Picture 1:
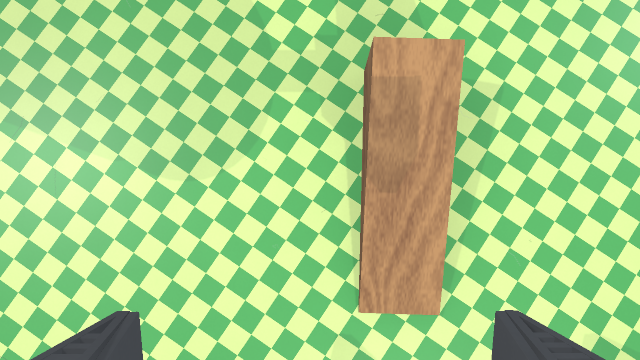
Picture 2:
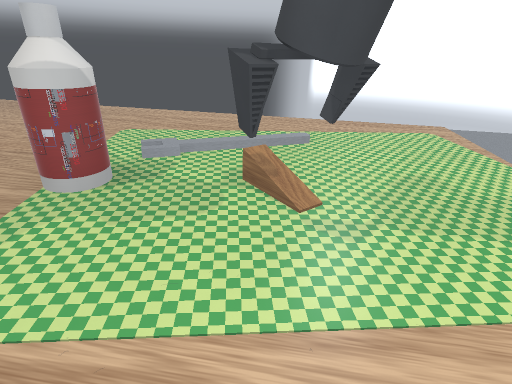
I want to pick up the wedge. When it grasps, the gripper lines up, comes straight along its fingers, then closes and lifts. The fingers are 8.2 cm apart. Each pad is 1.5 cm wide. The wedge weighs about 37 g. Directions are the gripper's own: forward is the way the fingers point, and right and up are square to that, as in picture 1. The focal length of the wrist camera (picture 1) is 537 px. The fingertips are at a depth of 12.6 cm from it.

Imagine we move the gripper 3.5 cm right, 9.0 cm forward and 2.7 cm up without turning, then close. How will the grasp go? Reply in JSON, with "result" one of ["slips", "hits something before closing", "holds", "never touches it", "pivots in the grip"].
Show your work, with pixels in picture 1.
Open fingertips: [301, 153] and [514, 153]
Their height above the table: 0.8 cm
Way in: clear.
The fingers overlap it by 1.6 cm from their tips.
Width at the pads: 3.0 cm
Once gripped, the pads press on it head-on.
Weight: about 37 g
Center of mass: [405, 150]
The pads can hold that.
Answer: {"result": "holds"}

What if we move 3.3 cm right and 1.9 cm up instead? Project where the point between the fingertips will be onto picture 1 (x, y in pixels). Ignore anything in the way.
[464, 261]

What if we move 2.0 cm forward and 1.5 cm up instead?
[317, 247]
